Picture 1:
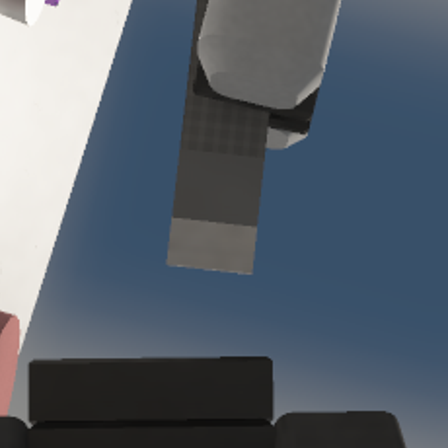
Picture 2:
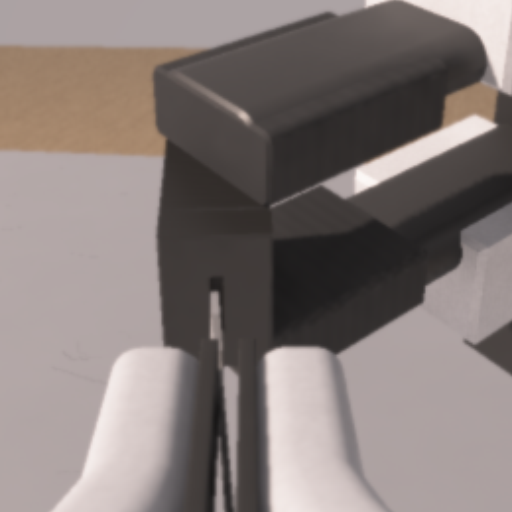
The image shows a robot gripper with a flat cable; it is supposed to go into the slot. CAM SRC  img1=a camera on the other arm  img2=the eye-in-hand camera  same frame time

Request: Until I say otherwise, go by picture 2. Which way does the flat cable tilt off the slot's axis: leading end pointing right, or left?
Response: left
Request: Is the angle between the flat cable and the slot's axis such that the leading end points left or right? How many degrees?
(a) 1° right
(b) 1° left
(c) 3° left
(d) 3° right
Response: c
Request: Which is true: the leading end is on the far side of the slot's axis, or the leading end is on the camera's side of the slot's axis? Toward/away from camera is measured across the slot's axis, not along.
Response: camera's side
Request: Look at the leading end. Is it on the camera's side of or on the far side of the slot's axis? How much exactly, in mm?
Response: 4.9 mm to the camera's side
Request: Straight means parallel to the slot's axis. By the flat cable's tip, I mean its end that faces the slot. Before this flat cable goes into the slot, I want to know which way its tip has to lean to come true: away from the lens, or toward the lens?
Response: Toward the lens
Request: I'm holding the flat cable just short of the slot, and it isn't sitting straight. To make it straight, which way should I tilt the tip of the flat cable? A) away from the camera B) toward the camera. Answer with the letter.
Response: B
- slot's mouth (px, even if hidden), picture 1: (152, 368)
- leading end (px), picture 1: (209, 269)
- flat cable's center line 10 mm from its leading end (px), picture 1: (222, 154)
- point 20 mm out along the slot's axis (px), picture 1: (149, 138)
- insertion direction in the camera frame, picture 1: [0.02, 0.99, -0.14]
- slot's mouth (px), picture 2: (216, 306)
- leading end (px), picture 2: (214, 322)
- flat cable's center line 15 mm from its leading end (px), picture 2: (221, 418)
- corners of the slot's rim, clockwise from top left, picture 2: (210, 279), (221, 279), (222, 331), (212, 332)
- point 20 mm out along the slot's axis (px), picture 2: (216, 443)
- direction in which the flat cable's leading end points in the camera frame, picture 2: [-0.10, -0.36, 0.93]
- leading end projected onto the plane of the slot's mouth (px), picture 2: (215, 271)
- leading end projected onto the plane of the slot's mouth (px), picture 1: (210, 367)
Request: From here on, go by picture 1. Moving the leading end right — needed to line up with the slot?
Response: no
